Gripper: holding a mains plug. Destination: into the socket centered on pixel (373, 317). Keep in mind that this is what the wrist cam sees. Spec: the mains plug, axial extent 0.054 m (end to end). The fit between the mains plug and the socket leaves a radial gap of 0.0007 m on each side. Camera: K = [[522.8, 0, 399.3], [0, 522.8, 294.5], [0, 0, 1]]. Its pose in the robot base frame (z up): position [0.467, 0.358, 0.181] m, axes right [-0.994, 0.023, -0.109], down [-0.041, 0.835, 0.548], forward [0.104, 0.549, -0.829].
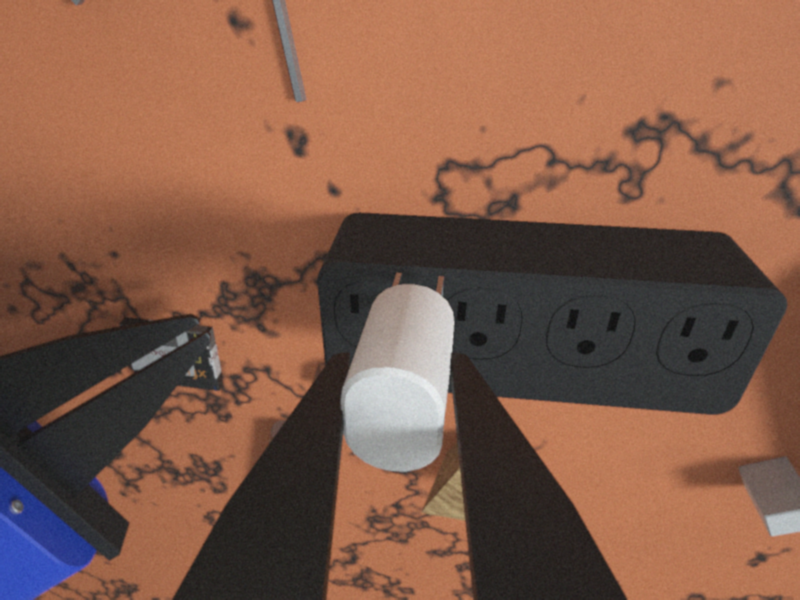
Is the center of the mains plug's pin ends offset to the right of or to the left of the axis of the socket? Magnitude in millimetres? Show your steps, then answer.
Tip at [419, 297], socket at [373, 317]
Gap along the axis ≈ 7.7 mm
Pushed straight in, it lands at [421, 284]
Its miss has a component of 40.0 px to the right
Scale that way ≈ 3.04 px/mm
Offset = 40.0 / 3.04 = 13.2 mm
Answer: Right, 13.2 mm
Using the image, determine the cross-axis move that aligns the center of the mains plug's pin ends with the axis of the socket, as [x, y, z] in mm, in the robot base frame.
[16.1, 14.2, 0.0]
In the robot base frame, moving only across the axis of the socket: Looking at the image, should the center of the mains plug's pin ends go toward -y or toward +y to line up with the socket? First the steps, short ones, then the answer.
Move to the right ≈ -13.1 mm, along [-0.98, 0.19, 0.00]
Move away from the viewer ≈ 17.0 mm, along [0.19, 0.98, 0.00]
y: -13.1 × 0.19 + 17.0 × 0.98 = 14.2 mm
Answer: +y
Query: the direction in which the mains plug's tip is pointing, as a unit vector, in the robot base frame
[-0.04, 0.02, -1.00]
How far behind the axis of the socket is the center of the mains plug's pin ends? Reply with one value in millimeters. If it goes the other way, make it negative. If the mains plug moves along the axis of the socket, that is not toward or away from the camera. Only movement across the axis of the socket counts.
-17.0
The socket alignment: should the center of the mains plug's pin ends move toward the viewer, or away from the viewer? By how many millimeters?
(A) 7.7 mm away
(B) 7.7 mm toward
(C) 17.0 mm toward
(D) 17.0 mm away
D
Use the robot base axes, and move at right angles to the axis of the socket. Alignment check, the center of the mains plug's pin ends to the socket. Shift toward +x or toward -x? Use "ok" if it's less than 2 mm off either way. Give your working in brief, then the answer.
Move to the right ≈ -13.1 mm, along [-0.98, 0.19, 0.00]
Move away from the viewer ≈ 17.0 mm, along [0.19, 0.98, 0.00]
x: -13.1 × -0.98 + 17.0 × 0.19 = 16.1 mm
Answer: +x
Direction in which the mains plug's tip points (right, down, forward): [0.15, -0.53, 0.83]
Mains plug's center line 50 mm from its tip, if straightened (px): [402, 418]
